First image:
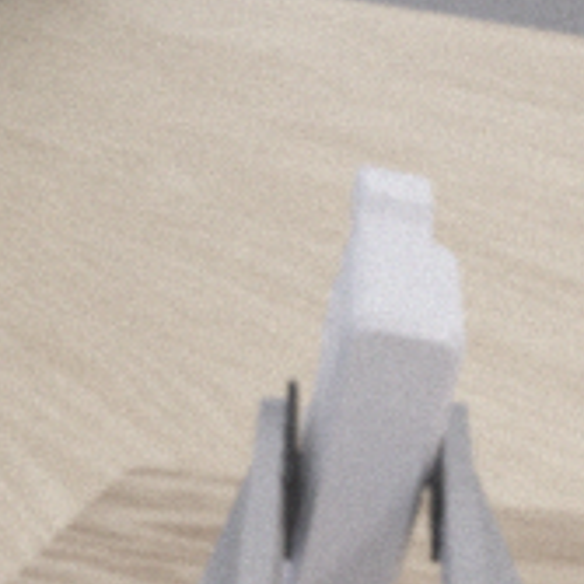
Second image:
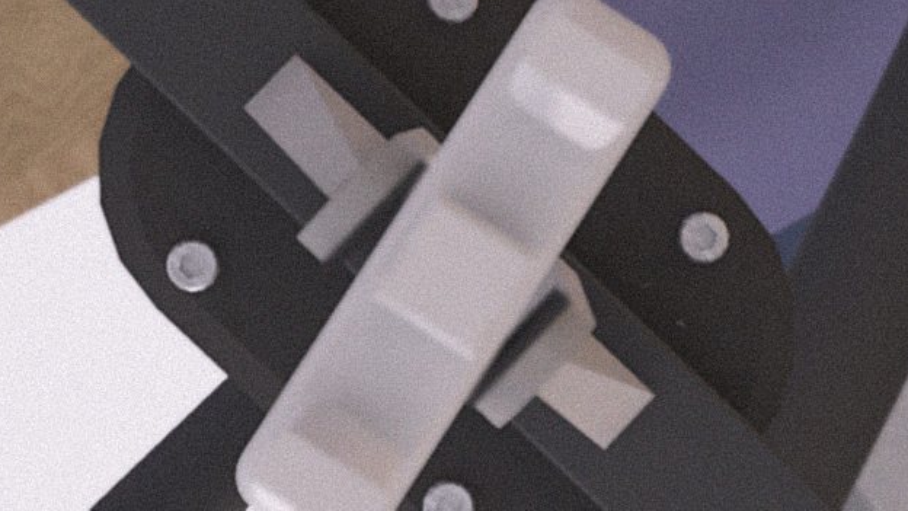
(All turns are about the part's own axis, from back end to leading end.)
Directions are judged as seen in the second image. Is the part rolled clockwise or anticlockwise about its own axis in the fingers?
anticlockwise

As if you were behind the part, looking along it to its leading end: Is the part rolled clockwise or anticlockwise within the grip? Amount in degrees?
11° clockwise

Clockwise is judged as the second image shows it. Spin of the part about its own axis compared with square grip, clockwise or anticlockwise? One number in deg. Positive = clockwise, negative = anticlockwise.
-11

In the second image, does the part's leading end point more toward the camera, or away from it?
toward
